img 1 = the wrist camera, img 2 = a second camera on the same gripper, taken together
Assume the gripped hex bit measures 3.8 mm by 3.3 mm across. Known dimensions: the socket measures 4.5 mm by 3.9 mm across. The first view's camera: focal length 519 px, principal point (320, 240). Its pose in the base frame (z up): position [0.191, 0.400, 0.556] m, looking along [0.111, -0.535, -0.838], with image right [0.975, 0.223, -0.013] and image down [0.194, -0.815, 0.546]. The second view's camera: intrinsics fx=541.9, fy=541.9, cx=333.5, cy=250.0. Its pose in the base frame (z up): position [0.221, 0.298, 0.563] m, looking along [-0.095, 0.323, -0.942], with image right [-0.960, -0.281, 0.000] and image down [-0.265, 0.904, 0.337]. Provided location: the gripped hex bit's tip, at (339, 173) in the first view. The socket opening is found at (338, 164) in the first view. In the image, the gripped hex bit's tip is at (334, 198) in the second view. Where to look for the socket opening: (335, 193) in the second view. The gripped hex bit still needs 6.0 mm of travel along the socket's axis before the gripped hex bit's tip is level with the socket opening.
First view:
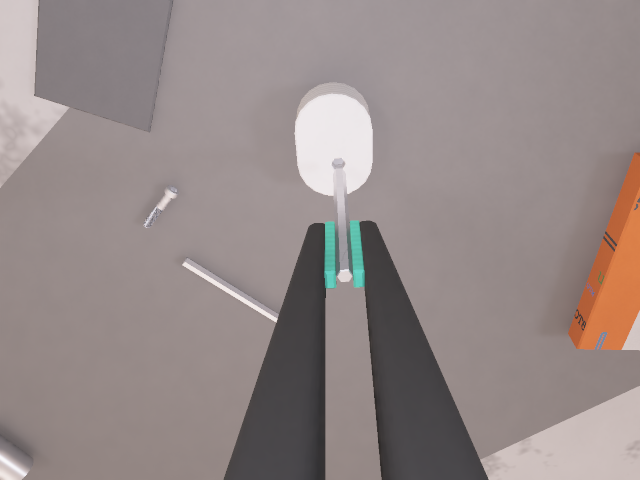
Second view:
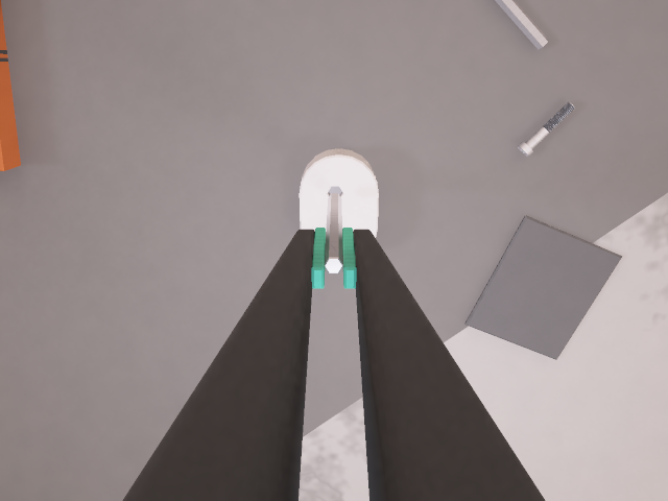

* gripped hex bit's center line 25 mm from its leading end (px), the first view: (341, 214)
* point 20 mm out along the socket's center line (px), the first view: (339, 195)
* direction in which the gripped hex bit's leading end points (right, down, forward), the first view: [0.01, -0.54, 0.84]
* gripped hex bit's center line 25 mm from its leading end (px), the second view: (334, 224)
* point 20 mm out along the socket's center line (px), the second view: (335, 211)
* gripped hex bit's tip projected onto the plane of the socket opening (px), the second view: (334, 193)
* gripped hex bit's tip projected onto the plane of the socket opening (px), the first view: (338, 164)

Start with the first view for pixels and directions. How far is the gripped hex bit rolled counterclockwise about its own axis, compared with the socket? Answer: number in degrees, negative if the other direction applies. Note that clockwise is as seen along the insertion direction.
0.0

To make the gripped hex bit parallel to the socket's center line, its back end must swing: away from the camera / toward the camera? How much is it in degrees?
away, 0.3°

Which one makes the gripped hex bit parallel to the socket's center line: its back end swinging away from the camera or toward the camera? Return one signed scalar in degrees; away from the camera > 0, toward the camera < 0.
0.3
